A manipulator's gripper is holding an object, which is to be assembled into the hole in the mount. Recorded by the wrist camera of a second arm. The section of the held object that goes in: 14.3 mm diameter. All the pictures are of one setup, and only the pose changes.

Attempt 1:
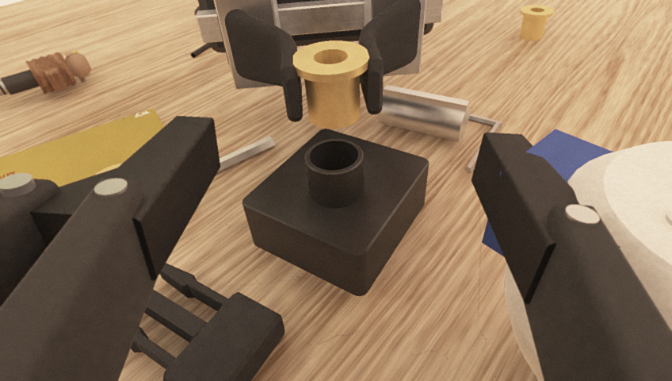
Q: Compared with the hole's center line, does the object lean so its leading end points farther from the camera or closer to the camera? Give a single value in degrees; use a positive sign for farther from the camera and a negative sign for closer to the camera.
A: 1
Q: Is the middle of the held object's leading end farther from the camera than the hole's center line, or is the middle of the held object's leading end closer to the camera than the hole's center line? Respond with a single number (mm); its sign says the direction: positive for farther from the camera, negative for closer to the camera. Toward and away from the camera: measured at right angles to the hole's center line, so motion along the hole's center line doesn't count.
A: -1.3
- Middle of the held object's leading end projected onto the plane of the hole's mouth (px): [337, 157]
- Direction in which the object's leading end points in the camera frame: [0.06, 0.74, 0.67]

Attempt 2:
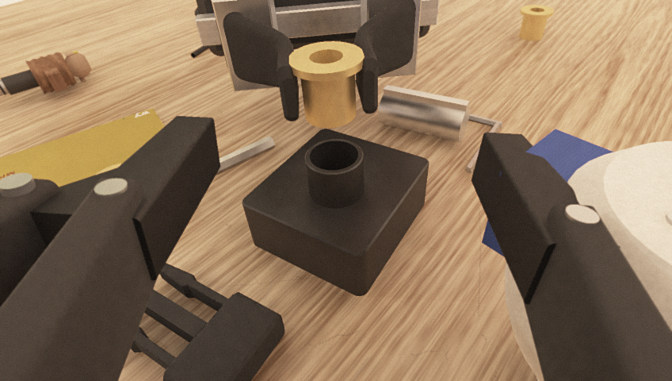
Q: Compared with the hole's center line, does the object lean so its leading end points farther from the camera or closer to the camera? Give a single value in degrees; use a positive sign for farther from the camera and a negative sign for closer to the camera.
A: 0
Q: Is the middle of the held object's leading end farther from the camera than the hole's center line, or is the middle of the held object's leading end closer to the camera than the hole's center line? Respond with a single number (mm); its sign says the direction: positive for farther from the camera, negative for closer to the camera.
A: 0.0
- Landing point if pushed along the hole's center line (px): [333, 154]
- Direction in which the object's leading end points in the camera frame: [0.06, 0.75, 0.65]

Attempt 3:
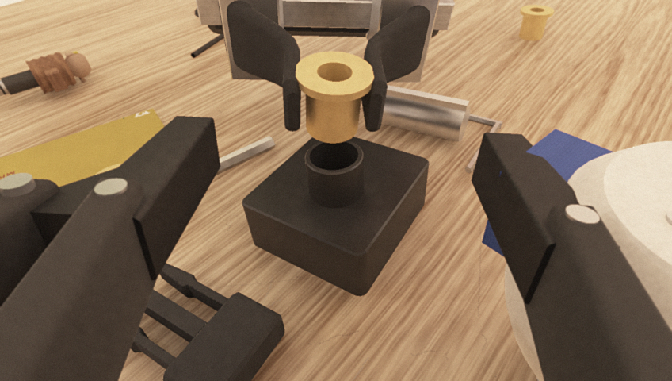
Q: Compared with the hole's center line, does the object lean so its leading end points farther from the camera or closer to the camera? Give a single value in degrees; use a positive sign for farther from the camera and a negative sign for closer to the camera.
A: 7
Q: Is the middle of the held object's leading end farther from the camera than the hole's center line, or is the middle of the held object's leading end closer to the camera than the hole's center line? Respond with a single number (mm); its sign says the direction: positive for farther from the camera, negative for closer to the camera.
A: -4.2
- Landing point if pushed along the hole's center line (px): [334, 163]
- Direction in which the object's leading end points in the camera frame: [-0.05, 0.68, 0.74]

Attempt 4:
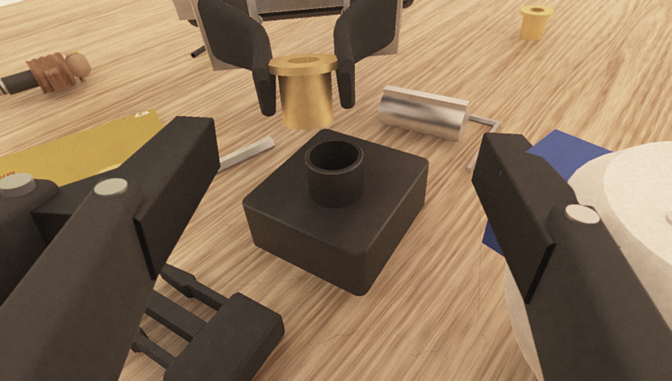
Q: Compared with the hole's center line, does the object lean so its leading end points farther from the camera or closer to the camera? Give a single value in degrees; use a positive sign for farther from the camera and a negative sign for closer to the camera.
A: -13
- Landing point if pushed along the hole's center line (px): [312, 156]
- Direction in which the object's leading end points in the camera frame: [0.05, 0.89, 0.46]

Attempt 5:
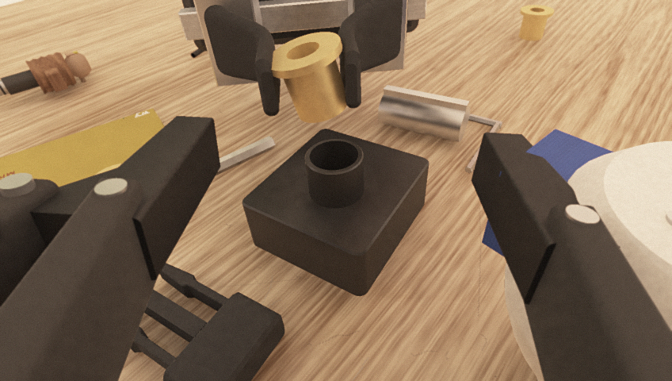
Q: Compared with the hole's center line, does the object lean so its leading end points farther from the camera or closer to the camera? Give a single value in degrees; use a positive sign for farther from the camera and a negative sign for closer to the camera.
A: 0
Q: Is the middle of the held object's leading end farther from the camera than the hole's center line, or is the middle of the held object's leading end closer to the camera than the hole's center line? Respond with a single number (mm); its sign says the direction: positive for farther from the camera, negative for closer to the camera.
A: -0.7
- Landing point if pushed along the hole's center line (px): [327, 156]
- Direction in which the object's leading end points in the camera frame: [0.28, 0.72, 0.64]

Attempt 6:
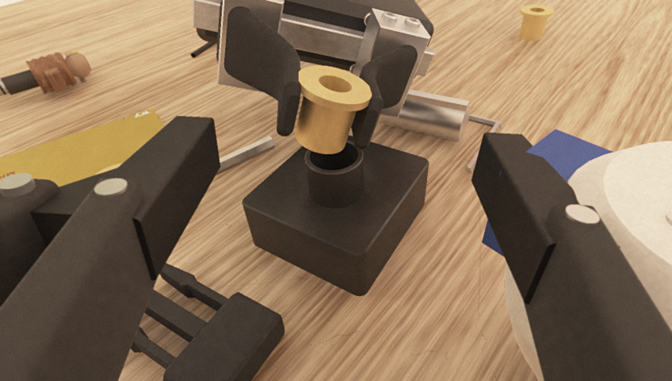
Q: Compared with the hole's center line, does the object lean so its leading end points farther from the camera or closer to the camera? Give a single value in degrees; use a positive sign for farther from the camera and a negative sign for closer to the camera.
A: 0
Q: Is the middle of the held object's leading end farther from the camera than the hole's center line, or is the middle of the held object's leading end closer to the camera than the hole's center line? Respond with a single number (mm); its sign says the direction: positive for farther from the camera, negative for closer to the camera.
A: -5.1
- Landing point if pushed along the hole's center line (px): [323, 166]
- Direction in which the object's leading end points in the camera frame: [-0.25, 0.75, 0.62]

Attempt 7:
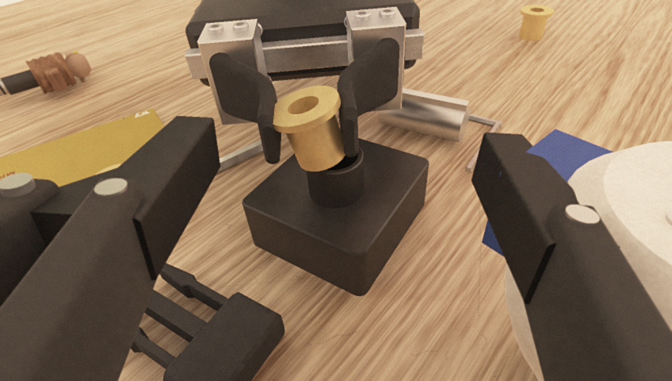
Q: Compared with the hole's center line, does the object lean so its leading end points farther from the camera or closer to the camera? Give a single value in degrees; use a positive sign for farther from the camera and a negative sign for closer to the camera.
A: -2
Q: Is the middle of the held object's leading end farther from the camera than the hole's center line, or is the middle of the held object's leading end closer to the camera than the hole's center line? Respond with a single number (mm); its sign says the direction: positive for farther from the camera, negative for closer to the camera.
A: -5.1
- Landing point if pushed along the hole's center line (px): [323, 166]
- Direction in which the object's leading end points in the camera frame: [0.28, 0.73, 0.62]

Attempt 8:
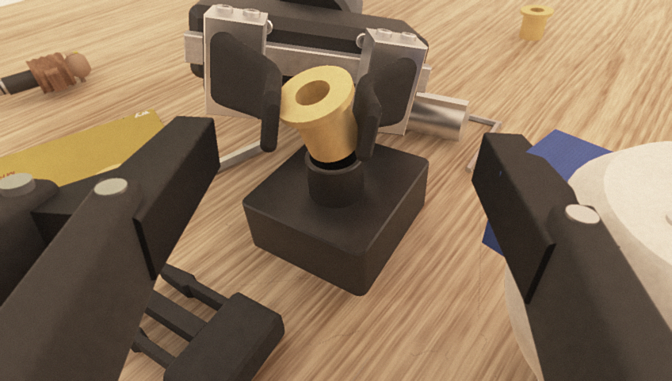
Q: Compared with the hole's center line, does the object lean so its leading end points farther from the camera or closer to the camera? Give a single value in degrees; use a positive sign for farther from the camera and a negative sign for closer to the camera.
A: 9
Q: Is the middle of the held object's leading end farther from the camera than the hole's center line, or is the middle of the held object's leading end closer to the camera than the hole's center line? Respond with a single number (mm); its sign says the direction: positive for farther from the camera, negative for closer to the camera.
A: -10.5
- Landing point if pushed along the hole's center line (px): [337, 176]
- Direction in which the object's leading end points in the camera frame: [0.30, 0.60, 0.74]
